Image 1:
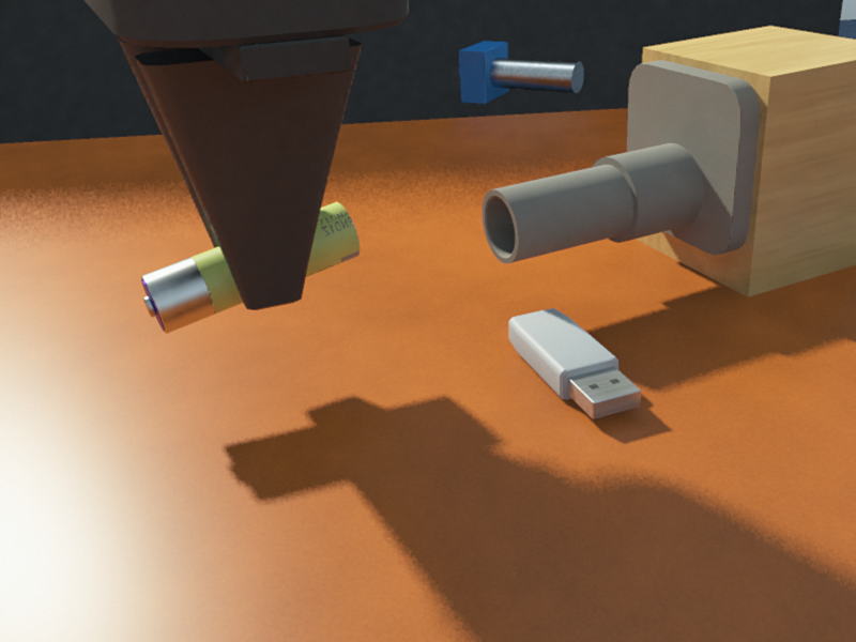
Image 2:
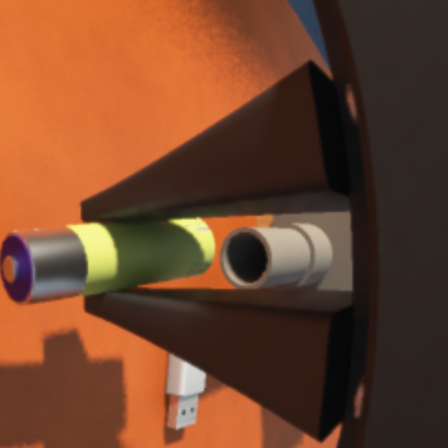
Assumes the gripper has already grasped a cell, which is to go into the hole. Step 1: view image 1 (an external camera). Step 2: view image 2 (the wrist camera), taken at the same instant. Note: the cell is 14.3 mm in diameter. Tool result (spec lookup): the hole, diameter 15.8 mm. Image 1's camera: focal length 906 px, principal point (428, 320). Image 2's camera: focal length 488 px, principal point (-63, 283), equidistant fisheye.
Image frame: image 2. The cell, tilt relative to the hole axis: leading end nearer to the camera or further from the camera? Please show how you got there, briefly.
If it were straight, the cell would be seen about 34° from end-on
It's seen about 42° from end-on
Its back end leans 42 - 34 = 8° further from the camera, so its leading end points nearer to the camera
=> nearer
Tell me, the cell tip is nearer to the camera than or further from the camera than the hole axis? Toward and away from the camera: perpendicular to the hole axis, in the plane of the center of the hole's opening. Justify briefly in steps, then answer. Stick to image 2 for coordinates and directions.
Image 2: leading end at (193, 246), hole at (244, 258)
Image 1: leading end at (347, 229), hole at (499, 227)
Let g be the gap along the axis, d the offset away from image 2's camera, and s the offset downward in image 2
s ≈ -4.2 mm
In image 2 it looks 12.6 mm out along the axis: 0.47 g + 0.88 d + 0.02 s = 12.6
In image 1 it looks 36.4 mm out along the axis: 0.9 g + 0.16 d - 0.41 s = 36.4
Solving: g = 39.7 mm, d = -6.8 mm
=> nearer
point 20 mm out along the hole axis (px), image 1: (430, 243)
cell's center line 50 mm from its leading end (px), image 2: (14, 268)
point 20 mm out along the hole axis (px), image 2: (212, 261)
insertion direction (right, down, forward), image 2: [0.90, -0.07, 0.43]
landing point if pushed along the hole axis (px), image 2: (263, 244)
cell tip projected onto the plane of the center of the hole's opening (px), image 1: (490, 197)
